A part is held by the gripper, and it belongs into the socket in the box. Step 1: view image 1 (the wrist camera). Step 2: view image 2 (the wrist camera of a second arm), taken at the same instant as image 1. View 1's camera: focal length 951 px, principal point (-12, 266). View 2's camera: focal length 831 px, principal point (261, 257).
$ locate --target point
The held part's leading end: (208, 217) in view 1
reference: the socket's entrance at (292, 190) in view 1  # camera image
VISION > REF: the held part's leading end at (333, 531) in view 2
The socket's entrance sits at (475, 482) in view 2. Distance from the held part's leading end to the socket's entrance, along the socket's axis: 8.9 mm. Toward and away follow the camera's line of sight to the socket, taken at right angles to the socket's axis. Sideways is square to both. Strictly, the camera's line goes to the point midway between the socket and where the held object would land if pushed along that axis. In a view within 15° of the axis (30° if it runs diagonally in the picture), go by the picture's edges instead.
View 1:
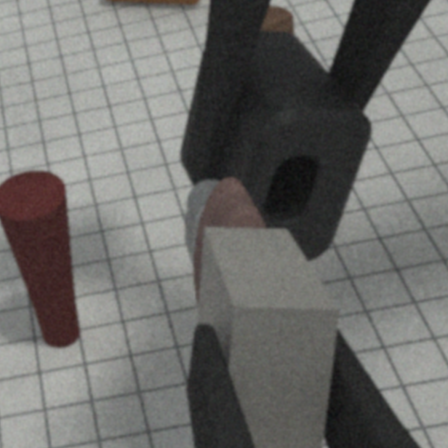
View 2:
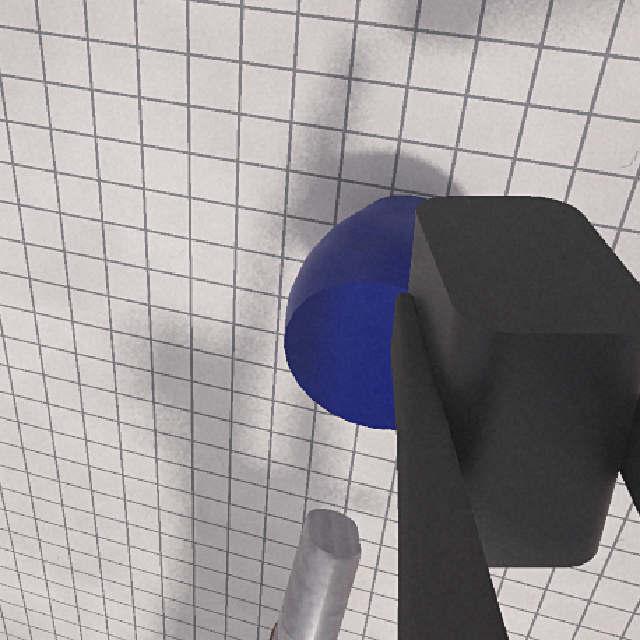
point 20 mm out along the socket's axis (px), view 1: (335, 255)
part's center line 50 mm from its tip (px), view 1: (253, 329)
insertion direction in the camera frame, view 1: [-0.12, -0.61, 0.78]
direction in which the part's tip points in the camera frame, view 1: [0.10, -0.33, 0.94]
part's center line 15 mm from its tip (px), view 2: (307, 624)
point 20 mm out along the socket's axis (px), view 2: (459, 583)
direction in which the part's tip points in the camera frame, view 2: [0.24, -0.96, -0.17]
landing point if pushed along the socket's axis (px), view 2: (336, 484)
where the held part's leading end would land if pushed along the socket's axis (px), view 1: (193, 189)

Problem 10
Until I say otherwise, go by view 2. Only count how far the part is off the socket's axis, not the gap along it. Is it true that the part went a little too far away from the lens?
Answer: No

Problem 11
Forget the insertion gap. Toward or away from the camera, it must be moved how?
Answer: Away from the camera

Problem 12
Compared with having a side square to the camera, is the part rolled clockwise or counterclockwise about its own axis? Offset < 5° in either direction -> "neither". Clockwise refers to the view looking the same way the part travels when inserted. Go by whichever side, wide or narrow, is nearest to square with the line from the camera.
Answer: clockwise

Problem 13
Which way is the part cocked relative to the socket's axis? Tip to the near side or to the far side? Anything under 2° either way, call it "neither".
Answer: far side

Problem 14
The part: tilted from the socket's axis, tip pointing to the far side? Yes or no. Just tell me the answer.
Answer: yes

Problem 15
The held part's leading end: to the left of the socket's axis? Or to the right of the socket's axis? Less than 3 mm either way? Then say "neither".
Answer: left

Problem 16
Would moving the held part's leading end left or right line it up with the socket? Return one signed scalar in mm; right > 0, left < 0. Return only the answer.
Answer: 18.6

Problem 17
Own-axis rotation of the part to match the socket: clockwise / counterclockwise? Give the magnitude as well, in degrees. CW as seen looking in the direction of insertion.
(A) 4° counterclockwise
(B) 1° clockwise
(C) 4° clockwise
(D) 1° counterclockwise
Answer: C

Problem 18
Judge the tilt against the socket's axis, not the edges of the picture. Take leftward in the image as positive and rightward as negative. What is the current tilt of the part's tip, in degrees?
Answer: -9°

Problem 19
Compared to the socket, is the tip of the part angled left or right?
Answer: Right.
